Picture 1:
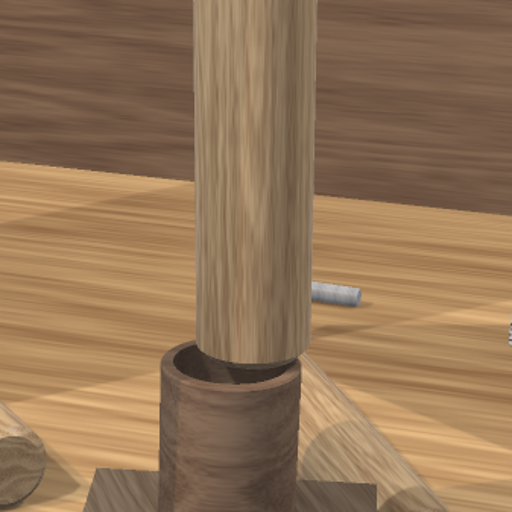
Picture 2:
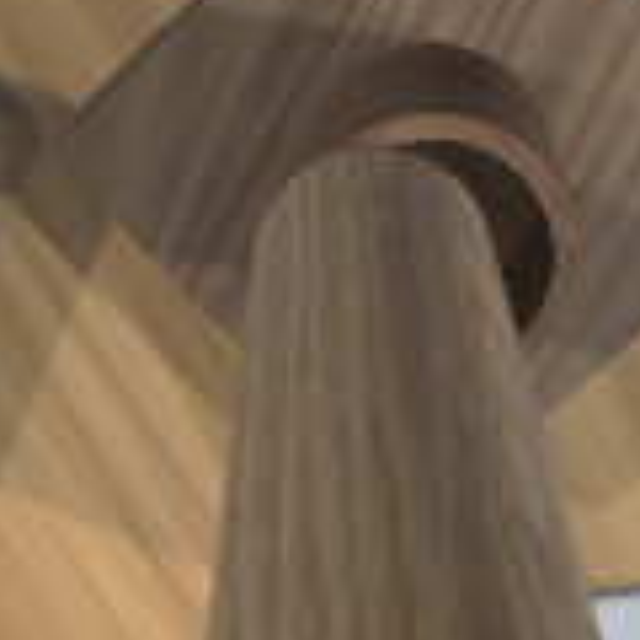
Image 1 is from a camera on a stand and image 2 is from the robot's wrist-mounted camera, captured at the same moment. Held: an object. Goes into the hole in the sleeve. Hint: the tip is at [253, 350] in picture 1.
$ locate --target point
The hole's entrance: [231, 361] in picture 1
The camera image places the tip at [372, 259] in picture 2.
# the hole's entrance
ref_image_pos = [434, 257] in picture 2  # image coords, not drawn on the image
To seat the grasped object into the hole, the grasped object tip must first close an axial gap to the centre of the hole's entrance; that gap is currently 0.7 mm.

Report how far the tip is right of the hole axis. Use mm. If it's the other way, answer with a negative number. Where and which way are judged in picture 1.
3.7
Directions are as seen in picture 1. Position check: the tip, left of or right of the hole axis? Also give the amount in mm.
3.7 mm right
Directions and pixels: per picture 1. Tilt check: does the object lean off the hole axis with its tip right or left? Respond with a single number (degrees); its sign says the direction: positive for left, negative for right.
-2
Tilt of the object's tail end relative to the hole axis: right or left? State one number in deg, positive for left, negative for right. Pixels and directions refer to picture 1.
2
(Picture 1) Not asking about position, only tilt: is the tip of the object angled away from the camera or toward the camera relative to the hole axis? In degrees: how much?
1 degree away
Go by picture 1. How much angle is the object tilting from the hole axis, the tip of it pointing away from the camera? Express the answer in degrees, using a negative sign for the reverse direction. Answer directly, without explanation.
1
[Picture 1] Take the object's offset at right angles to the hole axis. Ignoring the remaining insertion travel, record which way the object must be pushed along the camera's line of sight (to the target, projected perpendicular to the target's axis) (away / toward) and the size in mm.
Toward, 3.6 mm
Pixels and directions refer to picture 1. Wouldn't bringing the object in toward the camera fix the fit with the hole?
Yes
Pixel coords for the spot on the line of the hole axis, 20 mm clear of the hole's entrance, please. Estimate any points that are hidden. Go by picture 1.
[234, 251]
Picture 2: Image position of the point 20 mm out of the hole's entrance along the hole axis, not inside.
[437, 326]
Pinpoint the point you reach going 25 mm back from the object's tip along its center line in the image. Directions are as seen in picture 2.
[379, 350]
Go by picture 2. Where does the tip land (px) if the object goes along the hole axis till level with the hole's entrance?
[373, 257]
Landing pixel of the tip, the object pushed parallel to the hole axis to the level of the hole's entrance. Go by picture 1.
[253, 354]
